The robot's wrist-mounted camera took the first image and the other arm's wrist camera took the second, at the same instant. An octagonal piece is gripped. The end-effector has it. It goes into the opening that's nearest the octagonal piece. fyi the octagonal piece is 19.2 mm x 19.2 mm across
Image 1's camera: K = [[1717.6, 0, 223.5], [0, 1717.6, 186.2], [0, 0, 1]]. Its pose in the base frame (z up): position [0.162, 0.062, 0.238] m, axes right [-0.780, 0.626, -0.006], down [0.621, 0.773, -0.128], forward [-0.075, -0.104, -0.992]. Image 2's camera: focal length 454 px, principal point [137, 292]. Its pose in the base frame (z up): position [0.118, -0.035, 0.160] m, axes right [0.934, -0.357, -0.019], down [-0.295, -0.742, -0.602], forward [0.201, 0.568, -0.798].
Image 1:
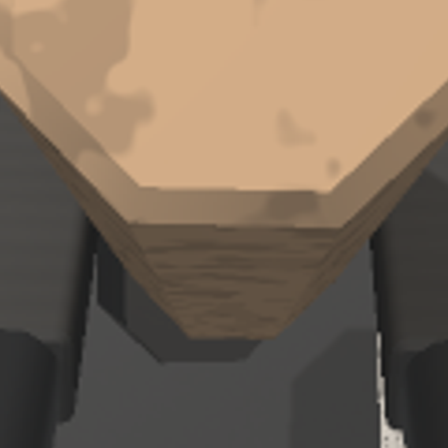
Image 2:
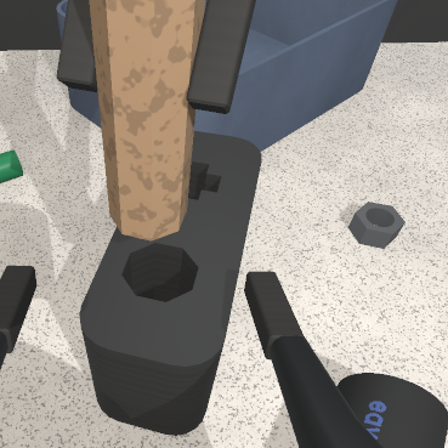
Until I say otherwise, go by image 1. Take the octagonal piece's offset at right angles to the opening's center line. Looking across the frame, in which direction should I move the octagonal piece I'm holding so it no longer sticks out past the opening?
To the left.

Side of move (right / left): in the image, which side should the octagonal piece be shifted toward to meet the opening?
Left
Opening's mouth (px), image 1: [199, 259]
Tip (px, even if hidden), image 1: [234, 237]
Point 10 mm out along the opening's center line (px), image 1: [197, 250]
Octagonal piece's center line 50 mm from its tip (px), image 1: [235, 161]
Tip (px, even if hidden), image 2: [148, 216]
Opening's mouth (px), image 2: [160, 271]
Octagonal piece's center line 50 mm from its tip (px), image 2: [147, 15]
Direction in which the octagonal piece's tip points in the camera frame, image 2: [0.02, 0.60, 0.80]
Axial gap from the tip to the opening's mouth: 22.0 mm
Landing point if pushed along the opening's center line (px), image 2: [148, 268]
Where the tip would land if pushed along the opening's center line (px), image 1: [234, 257]
